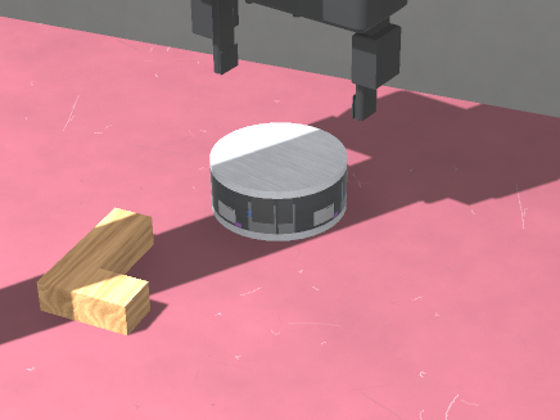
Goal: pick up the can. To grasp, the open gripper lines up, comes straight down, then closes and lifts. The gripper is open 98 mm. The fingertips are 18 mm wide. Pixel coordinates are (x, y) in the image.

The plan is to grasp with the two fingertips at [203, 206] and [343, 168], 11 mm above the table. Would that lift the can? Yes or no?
Yes
